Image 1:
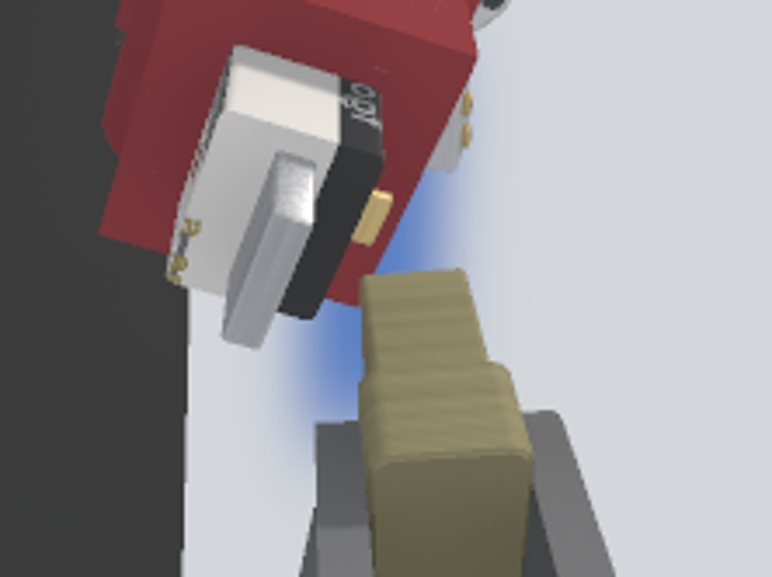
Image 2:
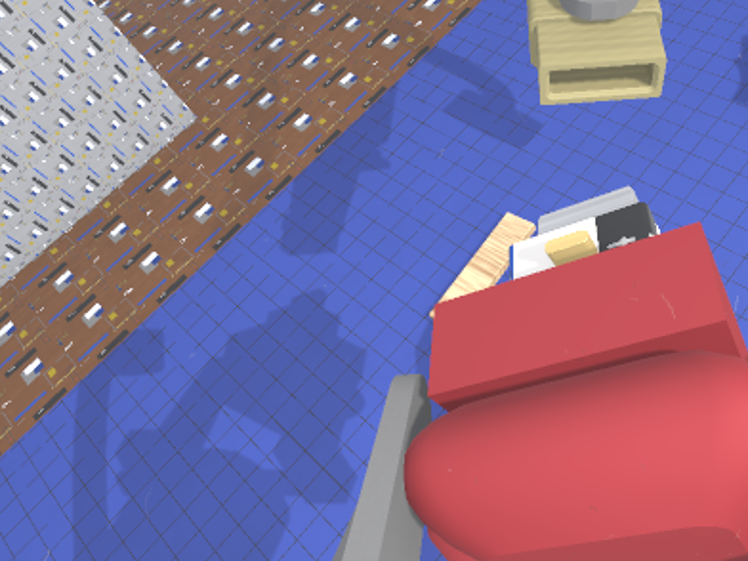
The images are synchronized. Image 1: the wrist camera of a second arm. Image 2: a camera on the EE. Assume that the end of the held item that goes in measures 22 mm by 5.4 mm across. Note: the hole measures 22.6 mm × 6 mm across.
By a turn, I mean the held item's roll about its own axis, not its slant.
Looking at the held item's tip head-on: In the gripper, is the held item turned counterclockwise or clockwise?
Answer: Clockwise

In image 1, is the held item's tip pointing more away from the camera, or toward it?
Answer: Toward

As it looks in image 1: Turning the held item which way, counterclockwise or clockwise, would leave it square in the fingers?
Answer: Counterclockwise

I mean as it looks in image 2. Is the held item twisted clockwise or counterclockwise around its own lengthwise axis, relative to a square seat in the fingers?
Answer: Counterclockwise

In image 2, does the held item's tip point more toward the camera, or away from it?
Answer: Away

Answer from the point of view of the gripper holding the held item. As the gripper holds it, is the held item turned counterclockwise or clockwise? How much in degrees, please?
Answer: 22° counterclockwise
